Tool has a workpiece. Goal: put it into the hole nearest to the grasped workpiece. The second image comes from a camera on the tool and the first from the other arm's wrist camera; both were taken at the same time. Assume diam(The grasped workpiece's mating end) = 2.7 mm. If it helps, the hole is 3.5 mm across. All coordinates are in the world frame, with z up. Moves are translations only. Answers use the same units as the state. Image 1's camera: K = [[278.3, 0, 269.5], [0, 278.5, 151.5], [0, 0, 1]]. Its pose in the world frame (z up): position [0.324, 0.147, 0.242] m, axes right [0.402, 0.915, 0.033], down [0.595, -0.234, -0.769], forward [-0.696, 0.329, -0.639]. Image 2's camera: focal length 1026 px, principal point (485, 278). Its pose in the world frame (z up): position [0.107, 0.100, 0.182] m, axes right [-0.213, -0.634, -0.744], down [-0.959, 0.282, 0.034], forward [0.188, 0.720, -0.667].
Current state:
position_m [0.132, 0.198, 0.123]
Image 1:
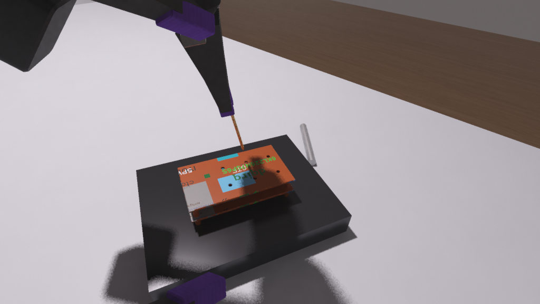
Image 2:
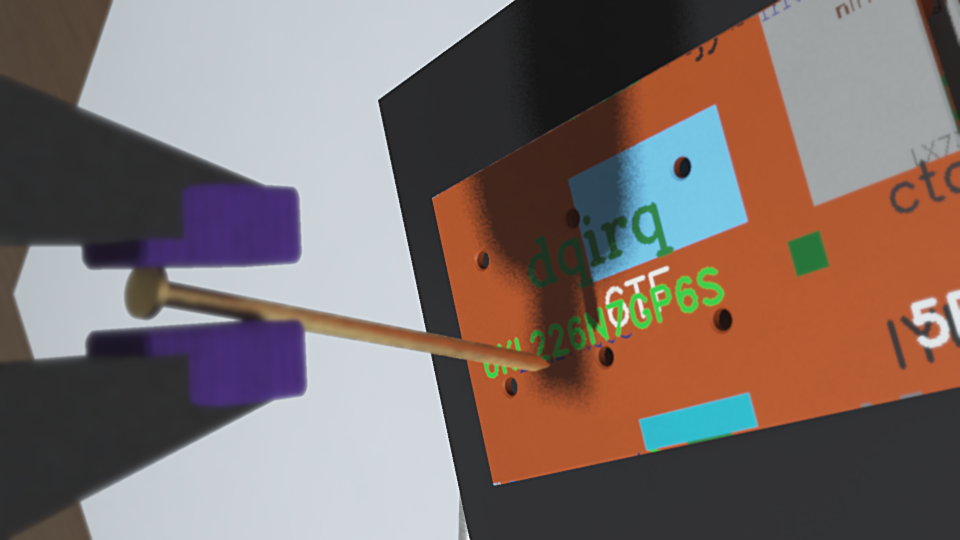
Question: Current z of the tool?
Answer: 0.123 m

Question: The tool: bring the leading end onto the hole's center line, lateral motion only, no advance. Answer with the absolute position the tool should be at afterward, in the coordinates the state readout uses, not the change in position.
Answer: [0.132, 0.200, 0.123]
